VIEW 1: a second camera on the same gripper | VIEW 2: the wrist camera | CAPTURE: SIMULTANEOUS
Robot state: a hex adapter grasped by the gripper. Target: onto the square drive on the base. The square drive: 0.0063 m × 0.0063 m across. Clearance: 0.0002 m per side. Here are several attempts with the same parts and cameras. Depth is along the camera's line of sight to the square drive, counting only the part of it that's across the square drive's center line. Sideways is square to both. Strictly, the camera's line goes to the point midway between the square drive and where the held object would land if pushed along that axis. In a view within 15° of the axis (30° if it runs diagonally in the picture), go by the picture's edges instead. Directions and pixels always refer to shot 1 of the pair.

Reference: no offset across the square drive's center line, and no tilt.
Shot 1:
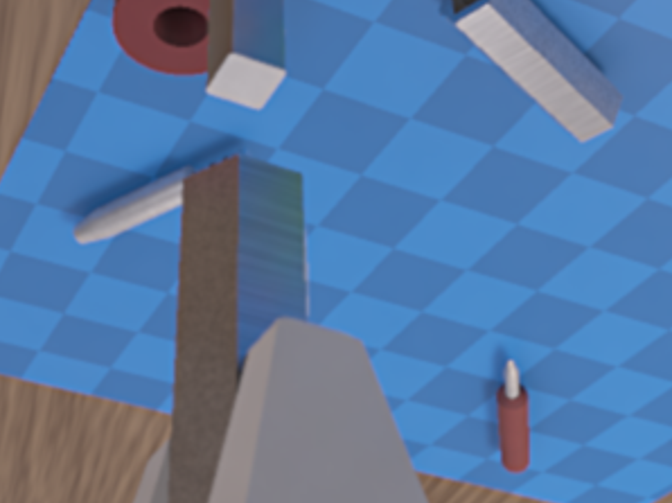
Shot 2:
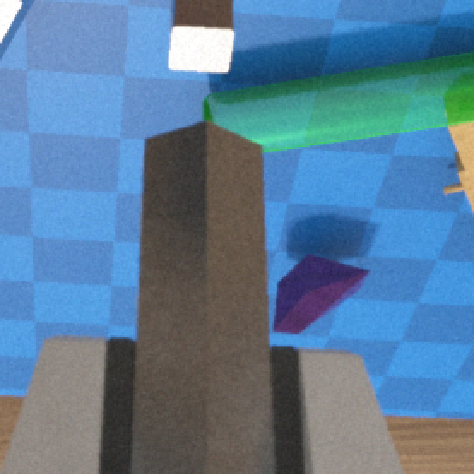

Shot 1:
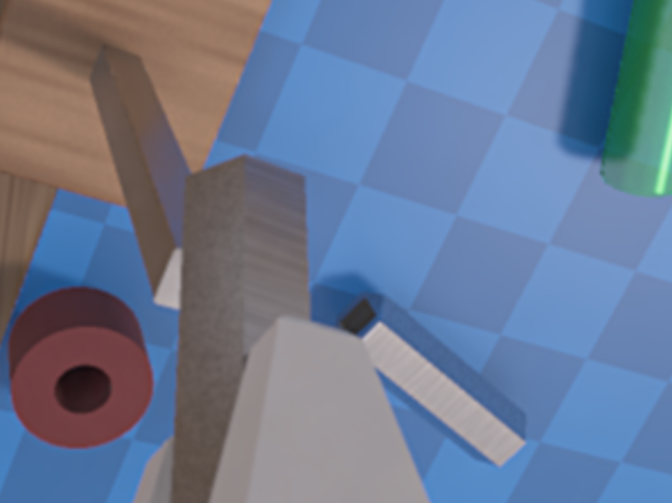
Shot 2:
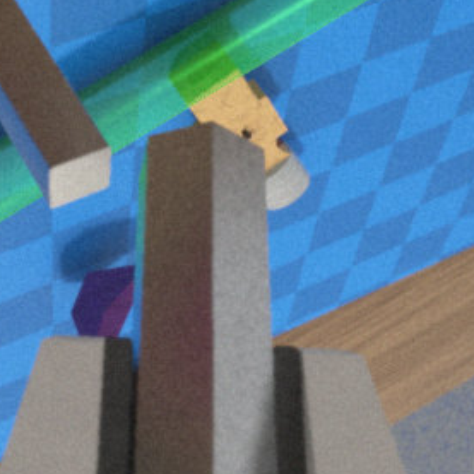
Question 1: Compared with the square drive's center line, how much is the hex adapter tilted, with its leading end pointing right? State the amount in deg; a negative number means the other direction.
20
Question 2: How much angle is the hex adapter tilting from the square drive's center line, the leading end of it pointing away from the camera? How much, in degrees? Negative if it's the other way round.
-23
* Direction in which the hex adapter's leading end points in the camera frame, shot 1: [0.02, -0.79, 0.62]
